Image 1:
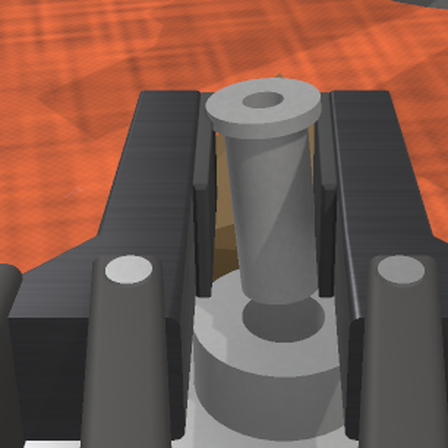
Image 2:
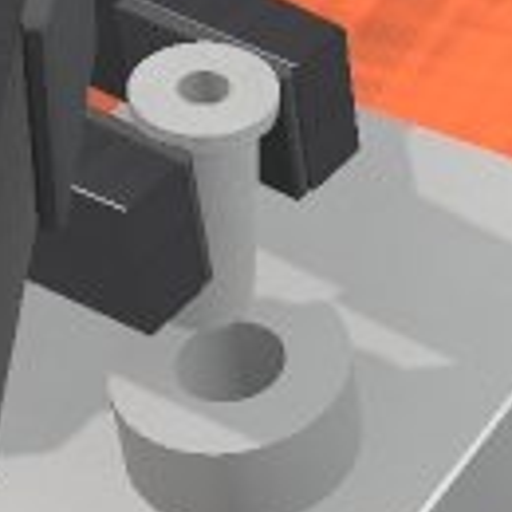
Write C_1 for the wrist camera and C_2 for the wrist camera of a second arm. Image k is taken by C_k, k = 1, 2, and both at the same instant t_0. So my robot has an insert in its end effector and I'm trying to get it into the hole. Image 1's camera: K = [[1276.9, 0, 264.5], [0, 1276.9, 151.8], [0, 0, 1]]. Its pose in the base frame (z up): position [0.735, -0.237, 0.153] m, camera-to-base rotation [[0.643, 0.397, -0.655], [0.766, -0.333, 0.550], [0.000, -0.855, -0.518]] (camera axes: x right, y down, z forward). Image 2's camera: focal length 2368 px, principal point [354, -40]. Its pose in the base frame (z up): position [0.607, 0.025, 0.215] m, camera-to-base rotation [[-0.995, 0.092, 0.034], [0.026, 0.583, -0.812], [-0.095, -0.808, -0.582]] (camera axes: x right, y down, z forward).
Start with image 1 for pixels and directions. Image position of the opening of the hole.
[283, 315]
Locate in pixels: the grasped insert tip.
[281, 283]
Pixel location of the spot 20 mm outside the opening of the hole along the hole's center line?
[284, 193]
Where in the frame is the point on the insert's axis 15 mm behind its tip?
[271, 181]
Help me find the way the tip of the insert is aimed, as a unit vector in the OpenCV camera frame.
[0.09, 0.90, 0.43]
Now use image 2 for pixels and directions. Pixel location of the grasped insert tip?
[202, 293]
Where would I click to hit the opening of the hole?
[229, 361]
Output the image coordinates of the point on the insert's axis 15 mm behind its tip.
[203, 179]
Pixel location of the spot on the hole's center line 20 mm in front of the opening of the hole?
[203, 213]
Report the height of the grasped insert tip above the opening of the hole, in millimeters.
7.6
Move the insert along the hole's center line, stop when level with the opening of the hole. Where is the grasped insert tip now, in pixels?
[212, 348]
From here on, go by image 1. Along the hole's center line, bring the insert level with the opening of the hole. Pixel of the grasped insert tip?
[280, 328]
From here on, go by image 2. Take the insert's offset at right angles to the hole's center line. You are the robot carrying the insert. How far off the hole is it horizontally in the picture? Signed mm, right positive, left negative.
-1.5 mm
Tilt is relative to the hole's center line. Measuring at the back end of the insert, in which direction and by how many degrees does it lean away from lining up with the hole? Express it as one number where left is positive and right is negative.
-7.8°
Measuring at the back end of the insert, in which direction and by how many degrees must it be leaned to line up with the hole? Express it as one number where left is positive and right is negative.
+7.8°
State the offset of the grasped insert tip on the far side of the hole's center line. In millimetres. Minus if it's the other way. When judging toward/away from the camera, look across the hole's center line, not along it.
2.3
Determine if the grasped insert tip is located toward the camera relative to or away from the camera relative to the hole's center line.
Away
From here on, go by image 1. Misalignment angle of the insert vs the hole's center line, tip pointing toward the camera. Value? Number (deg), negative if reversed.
5.8
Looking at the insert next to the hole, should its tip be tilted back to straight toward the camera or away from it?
Its tip should be tilted back away from the camera.
